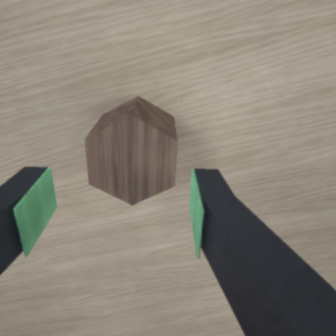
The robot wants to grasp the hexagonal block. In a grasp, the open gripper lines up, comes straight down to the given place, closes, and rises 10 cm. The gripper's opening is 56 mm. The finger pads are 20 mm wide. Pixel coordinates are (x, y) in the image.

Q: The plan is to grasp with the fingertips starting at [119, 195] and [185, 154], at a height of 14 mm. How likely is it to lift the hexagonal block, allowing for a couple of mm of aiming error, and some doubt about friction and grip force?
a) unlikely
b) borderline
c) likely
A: b
